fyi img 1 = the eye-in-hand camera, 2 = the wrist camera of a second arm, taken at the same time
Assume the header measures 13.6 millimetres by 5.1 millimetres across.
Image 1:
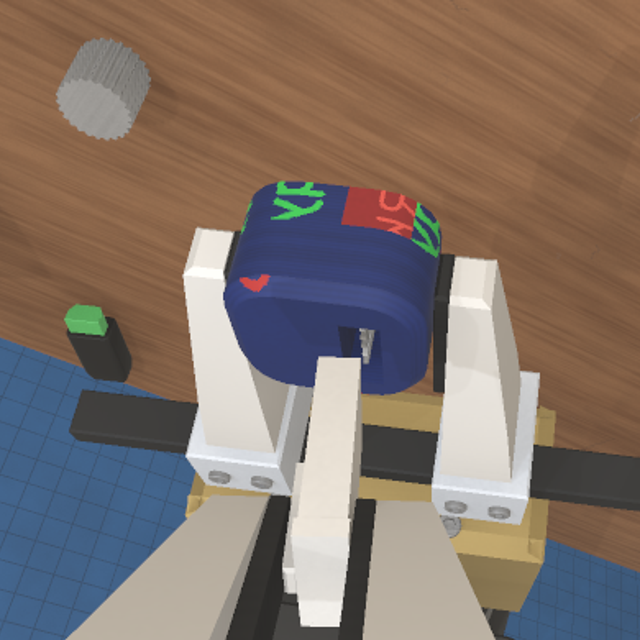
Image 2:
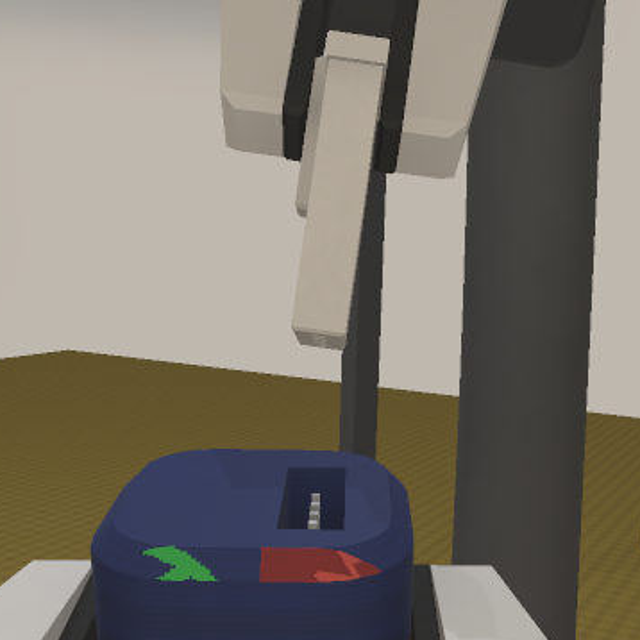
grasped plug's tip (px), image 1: (341, 399)
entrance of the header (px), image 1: (362, 356)
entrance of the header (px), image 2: (314, 496)
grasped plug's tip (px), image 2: (319, 341)
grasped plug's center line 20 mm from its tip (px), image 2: (351, 118)
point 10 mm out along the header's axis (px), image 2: (314, 379)
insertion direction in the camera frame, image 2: [-0.02, 0.95, 0.31]
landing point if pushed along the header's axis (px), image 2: (319, 458)
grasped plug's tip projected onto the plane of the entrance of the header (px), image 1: (358, 316)
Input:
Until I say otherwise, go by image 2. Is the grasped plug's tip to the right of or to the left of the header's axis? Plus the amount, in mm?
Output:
right, 0.4 mm
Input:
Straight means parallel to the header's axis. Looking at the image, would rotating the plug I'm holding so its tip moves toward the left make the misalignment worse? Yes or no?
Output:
Yes
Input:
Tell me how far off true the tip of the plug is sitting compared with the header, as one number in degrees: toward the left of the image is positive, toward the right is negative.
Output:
8°
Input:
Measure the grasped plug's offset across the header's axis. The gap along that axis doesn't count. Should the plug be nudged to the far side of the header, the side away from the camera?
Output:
No
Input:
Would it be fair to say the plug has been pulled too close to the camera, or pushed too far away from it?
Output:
pushed
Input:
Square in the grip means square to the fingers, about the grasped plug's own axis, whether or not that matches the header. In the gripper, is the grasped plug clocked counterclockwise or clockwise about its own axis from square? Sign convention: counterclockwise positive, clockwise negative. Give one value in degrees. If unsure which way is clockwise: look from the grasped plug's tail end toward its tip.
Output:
0
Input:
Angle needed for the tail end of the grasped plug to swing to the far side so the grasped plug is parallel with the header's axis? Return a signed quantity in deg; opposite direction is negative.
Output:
-18
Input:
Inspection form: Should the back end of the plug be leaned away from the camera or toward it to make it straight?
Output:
The back end should be leaned 18° toward the camera.
